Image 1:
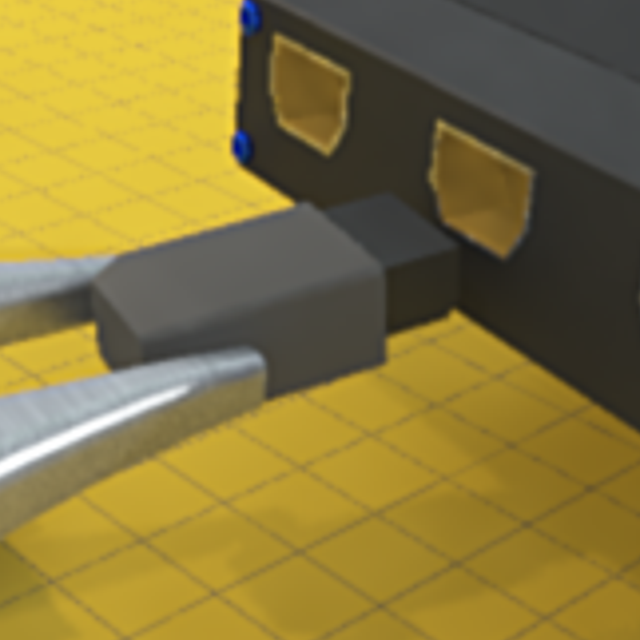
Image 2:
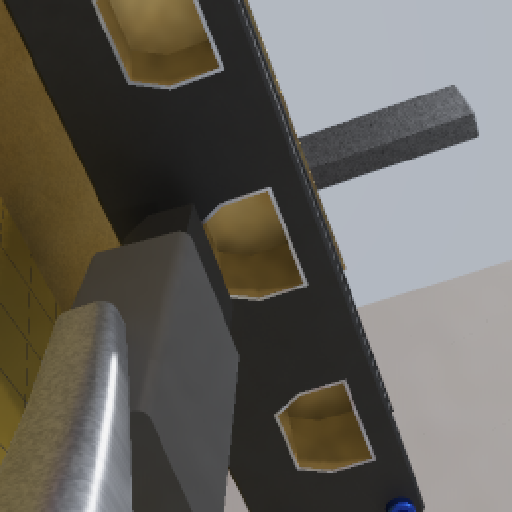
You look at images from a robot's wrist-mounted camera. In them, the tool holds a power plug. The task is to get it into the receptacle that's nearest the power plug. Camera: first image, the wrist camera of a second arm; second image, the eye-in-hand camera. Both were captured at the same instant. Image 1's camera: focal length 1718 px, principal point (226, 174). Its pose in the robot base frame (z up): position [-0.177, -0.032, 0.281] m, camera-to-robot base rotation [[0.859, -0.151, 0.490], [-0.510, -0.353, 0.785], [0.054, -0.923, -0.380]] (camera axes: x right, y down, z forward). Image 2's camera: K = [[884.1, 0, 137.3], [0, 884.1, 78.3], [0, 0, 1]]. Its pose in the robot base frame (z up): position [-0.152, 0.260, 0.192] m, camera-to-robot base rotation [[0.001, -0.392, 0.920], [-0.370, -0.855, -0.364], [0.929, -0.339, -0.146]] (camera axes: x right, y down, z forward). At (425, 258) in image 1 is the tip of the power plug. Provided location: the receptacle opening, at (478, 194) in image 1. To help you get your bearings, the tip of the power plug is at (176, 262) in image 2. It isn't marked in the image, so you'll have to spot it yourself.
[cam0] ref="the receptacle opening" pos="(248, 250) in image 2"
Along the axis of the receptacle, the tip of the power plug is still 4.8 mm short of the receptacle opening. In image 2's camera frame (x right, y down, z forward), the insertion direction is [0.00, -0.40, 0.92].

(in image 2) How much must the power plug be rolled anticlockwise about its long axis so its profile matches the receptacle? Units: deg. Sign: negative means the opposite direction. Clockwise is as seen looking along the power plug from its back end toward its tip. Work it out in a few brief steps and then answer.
Across its tip, its midline runs from (139, 272) to (213, 253)
Matched to the receptacle, that would run from (139, 272) to (213, 253)
So it's rolled about 0°
Answer: 0

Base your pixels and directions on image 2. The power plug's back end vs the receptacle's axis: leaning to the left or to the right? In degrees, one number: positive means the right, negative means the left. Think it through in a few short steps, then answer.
Tip at (176, 262)
30 mm back along its center line: (152, 365)
If it were straight, that would be at (184, 376)
The difference has a component of 30.3 px to the left
At about 6.39 px/mm, that's 30.3 / 6.39 = 4.7 mm
Its back end leans asin(4.7 / 30) = 9° that way, so its tip points to the right
Answer: -9

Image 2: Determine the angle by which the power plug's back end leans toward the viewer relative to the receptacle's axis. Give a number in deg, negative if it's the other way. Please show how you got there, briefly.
Tip at (176, 262)
30 mm back along its center line: (152, 365)
If it were straight, that would be at (184, 376)
The difference has a component of 11.9 px toward the viewer
At about 5.04 px/mm, that's 11.9 / 5.04 = 2.4 mm
Its back end leans asin(2.4 / 30) = 5° that way, so its tip points away from the viewer
Answer: +5

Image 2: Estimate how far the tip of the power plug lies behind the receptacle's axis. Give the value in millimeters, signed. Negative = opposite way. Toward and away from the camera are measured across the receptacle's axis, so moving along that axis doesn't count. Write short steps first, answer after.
Image 2: tip at (176, 262), receptacle at (248, 250)
Image 1: tip at (425, 258), receptacle at (478, 194)
Let g be the gap along the axis, d the offset away from image 2's camera, and s the offset to the right in image 2
s ≈ -13.8 mm
In image 2 it looks -0.2 mm out along the axis: 0.58 g + 0.82 d + 0.06 s = -0.2
In image 1 it looks 10.6 mm out along the axis: 0.79 g - 0.46 d - 0.41 s = 10.6
Solving: g = 4.7 mm, d = -2.6 mm
Answer: -2.6
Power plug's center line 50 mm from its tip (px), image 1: (143, 340)
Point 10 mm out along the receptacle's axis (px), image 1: (428, 204)
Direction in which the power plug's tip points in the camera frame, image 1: [0.91, -0.24, 0.35]
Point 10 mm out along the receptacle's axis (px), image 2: (254, 282)
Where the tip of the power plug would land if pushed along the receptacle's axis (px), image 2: (175, 248)
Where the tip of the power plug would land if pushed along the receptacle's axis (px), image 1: (448, 253)

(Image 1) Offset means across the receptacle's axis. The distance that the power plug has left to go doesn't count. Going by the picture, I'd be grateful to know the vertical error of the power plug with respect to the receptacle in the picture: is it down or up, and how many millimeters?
Down, 8.3 mm

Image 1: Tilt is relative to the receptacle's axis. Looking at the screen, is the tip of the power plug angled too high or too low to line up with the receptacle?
Too high

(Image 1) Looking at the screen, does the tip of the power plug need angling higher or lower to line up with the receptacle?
Lower
